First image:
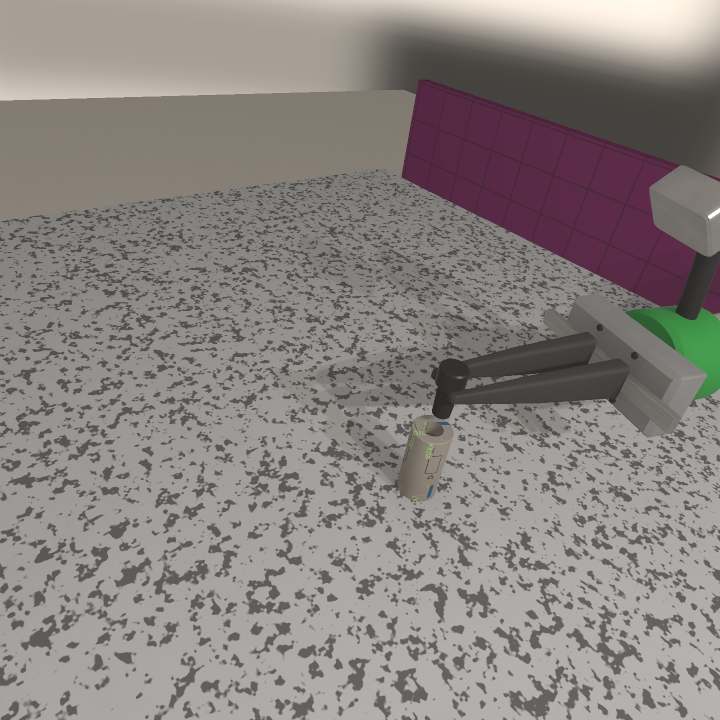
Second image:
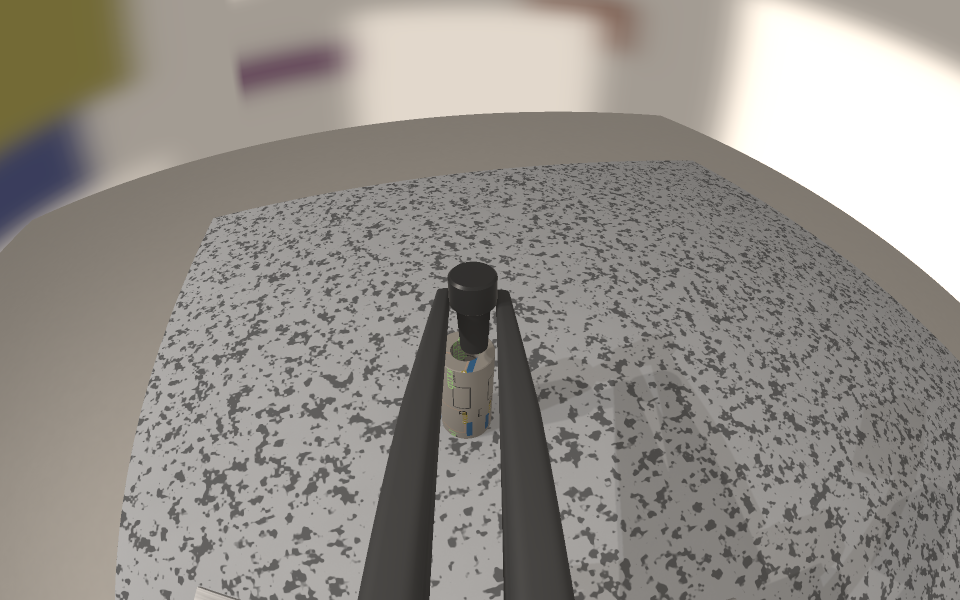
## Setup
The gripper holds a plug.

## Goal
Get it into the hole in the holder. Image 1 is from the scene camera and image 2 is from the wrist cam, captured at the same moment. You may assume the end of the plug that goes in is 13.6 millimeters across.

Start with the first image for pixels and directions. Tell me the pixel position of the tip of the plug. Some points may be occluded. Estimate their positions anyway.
(441, 412)
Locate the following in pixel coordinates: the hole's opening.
(432, 428)
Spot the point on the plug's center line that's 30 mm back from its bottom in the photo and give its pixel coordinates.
(452, 376)
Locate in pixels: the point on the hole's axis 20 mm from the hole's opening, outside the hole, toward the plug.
(439, 405)
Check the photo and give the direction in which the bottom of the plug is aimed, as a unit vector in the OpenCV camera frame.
[-0.14, 0.79, 0.60]
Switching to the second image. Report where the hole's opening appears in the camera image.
(465, 350)
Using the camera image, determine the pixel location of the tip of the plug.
(474, 344)
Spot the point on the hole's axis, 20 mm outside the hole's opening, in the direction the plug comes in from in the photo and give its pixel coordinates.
(465, 317)
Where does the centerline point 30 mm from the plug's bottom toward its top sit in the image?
(472, 289)
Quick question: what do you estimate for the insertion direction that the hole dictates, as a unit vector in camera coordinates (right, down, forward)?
[-0.02, 0.78, 0.62]
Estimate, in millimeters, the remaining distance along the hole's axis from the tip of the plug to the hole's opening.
9 mm
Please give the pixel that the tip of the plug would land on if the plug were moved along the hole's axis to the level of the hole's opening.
(474, 359)
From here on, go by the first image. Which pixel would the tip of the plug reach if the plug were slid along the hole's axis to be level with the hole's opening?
(437, 423)
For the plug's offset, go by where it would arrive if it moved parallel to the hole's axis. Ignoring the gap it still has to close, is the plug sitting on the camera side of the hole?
No
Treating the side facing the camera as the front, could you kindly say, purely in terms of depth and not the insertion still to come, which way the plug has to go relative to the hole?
Toward the front
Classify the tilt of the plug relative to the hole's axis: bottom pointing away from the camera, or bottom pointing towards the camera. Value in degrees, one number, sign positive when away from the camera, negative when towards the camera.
1.0
